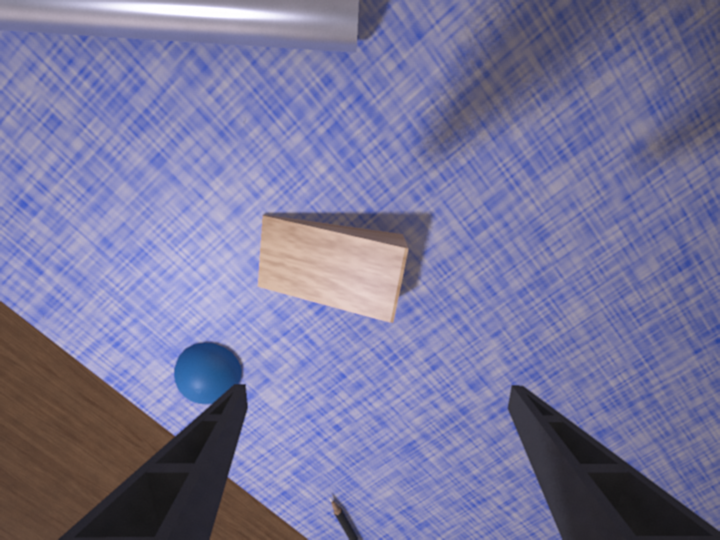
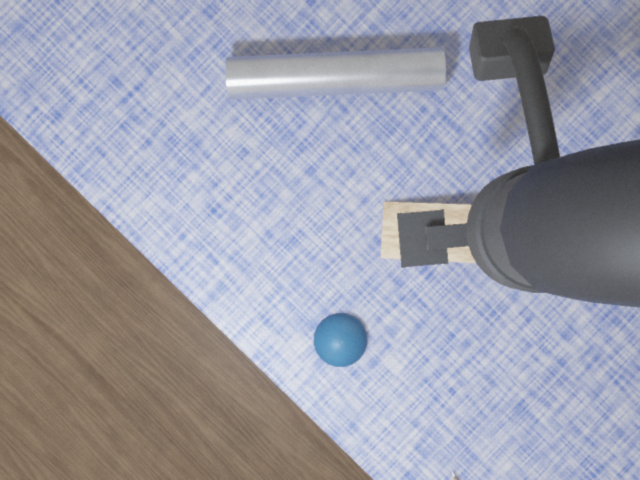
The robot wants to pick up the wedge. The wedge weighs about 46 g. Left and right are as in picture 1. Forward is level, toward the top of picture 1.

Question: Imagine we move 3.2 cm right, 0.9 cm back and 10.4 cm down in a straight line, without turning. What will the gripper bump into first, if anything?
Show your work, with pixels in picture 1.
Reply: Path of the gripper's tip: (378, 396) to (422, 297)
Height above the table: 13.7 cm to 3.2 cm
Nothing is in the way.
Answer: Nothing
